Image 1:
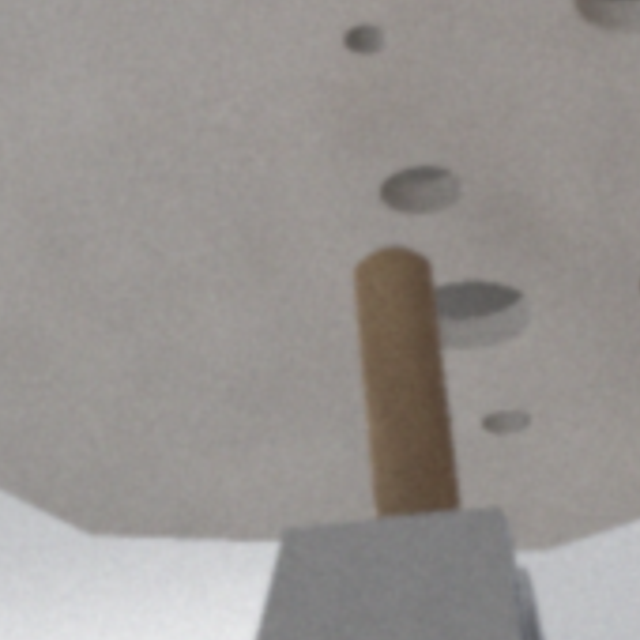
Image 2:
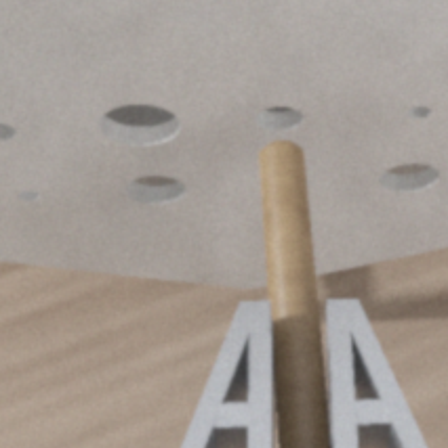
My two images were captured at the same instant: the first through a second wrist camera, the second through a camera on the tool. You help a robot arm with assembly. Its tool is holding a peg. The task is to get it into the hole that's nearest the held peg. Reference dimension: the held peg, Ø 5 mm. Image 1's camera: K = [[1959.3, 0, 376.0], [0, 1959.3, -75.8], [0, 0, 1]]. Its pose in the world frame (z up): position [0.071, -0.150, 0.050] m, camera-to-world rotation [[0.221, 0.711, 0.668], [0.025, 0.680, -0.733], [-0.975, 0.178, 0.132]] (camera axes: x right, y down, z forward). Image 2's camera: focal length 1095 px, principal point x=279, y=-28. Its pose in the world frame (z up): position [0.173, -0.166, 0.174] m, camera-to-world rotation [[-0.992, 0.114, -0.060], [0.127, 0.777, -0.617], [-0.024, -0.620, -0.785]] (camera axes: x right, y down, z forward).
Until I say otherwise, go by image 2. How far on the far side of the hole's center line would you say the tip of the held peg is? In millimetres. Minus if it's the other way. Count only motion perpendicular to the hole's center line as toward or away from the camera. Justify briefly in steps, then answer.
Image 2: leading end at x=281, y=146, hole at x=279, y=119
Image 1: leading end at x=391, y=261, hole at x=421, y=190
Let g be the gap along the axis, d the offset away from image 2's camera, and s the offset to the right in image 2
s ≈ 0.0 mm
In image 2 it looks 3.0 mm out along the axis: 0.86 g + 0.51 d = 3.0
In image 1 it looks -2.2 mm across the axis (right is positive): 0.99 d - 0.16 s = -2.2
Solving: g = 4.8 mm, d = -2.2 mm
=> -2.2
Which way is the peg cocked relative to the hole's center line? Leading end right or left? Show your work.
Leading end at x=281, y=146
30 mm back along its center line: x=304, y=435
If it were straight, that would be at x=294, y=432
The difference has a component of 10.1 px right
At about 10.78 px/mm, that's 10.1 / 10.78 = 0.9 mm
Its rear end leans asin(0.9 / 30) = 2° that way, so its leading end points left
=> left
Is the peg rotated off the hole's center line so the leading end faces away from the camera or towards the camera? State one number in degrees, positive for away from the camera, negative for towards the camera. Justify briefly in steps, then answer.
Leading end at x=281, y=146
30 mm back along its center line: x=304, y=435
If it were straight, that would be at x=294, y=432
The difference has a component of 4.3 px away from the camera
At about 3.08 px/mm, that's 4.3 / 3.08 = 1.4 mm
Its rear end leans asin(1.4 / 30) = 3° that way, so its leading end points towards the camera
=> -3
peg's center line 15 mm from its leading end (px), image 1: x=414, y=480
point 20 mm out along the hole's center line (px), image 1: x=442, y=483
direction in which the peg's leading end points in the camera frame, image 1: [-0.08, -0.71, 0.70]
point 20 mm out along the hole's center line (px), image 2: x=287, y=288
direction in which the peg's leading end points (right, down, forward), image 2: [-0.07, -0.81, 0.58]
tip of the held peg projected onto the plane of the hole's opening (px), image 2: x=279, y=109
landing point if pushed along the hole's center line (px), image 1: x=387, y=196
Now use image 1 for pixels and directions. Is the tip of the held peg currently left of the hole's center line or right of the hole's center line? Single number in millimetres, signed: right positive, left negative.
-2.2
